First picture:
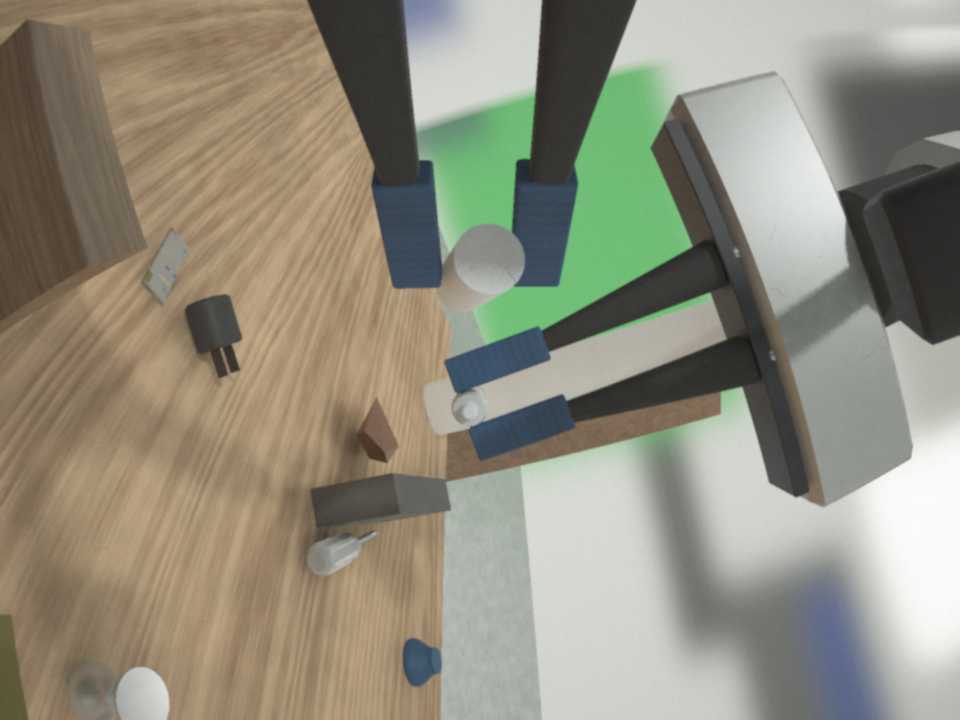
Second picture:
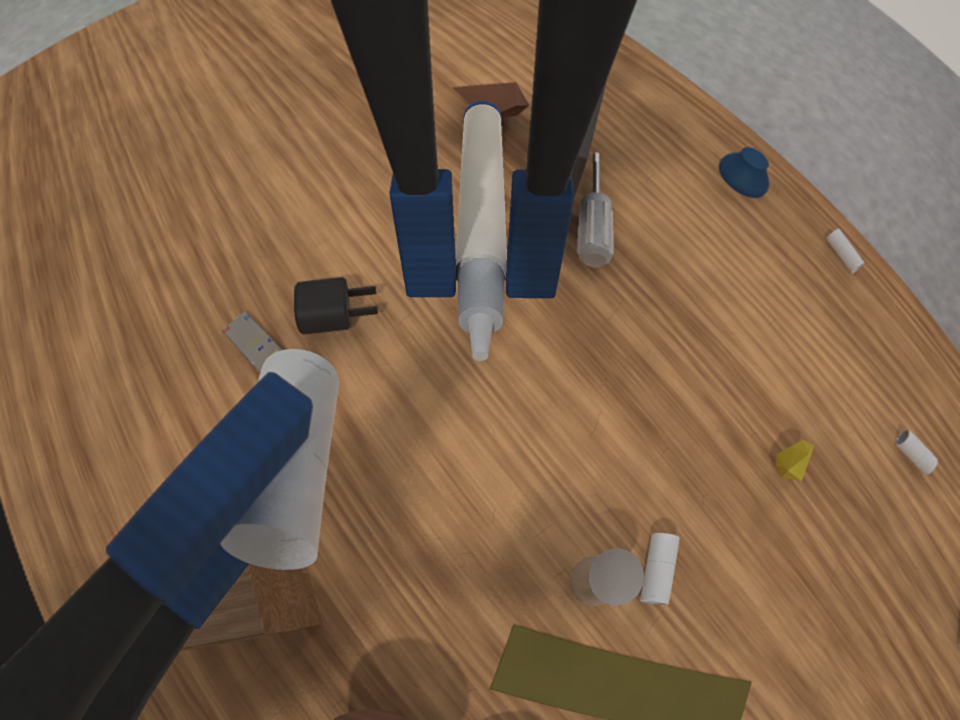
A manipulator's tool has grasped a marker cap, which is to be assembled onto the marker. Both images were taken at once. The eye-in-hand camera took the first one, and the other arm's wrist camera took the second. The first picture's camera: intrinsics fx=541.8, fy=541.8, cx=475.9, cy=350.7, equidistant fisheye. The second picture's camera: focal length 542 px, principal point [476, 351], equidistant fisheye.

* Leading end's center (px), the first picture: [462, 284]
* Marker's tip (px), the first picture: [468, 412]
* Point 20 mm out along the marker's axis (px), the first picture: [467, 417]
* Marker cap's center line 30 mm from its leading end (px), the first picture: [485, 262]
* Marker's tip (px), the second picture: [480, 356]
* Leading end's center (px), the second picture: [300, 377]
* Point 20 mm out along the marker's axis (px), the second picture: [479, 444]
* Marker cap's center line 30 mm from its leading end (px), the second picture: [271, 524]
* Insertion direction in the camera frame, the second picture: [0.01, -0.80, 0.61]
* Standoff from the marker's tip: 12.7 mm
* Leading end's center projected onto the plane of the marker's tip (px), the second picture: [313, 323]
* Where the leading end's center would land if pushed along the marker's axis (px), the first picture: [463, 292]

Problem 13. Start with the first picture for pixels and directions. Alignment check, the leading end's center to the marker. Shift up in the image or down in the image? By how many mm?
Down, 33.7 mm

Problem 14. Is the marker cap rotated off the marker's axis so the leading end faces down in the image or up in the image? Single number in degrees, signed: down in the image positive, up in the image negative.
-1

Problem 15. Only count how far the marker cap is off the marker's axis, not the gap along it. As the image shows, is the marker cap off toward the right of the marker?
No
